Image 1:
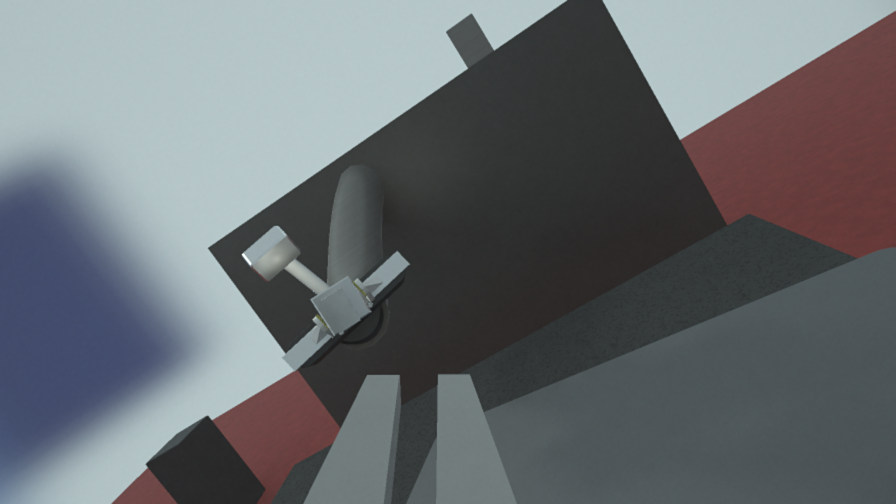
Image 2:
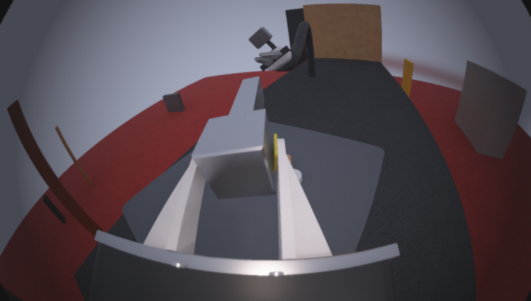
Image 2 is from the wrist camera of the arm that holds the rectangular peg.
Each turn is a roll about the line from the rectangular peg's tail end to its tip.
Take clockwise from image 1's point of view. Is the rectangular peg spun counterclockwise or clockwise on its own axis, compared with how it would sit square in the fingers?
Clockwise

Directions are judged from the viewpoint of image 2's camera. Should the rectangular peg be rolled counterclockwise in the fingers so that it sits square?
No

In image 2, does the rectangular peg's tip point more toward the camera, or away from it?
Away

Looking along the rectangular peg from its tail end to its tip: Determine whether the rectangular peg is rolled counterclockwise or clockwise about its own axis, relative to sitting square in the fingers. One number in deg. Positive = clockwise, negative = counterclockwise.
-11

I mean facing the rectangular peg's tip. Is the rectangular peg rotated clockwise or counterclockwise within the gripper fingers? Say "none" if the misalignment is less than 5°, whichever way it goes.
Clockwise
